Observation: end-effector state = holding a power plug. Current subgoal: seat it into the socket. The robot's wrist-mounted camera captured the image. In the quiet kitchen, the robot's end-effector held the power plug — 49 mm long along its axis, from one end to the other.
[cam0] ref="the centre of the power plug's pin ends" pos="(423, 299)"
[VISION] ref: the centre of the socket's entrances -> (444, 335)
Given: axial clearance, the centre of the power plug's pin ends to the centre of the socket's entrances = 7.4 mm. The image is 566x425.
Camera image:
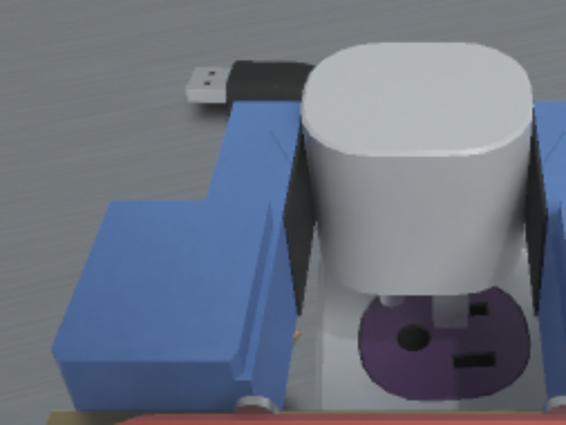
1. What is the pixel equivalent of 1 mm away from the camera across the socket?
4.0

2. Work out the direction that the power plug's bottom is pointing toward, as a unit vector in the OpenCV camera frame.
[0.01, 0.73, 0.69]

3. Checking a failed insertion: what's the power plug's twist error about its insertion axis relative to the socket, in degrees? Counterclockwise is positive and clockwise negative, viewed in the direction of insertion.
-4.4°

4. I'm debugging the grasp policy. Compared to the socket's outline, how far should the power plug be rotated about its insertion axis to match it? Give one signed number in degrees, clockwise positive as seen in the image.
-4.4°

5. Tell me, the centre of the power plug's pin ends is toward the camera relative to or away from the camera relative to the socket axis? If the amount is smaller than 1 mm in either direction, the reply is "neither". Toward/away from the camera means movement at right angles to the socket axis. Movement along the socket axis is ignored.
away

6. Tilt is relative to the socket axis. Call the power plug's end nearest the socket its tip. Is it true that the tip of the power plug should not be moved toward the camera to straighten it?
No

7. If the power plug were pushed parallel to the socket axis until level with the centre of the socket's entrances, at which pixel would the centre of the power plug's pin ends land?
(423, 325)

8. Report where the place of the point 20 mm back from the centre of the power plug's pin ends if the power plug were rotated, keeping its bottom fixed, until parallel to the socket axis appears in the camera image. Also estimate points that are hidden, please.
(422, 220)

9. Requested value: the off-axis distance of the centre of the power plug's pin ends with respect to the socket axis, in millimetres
5
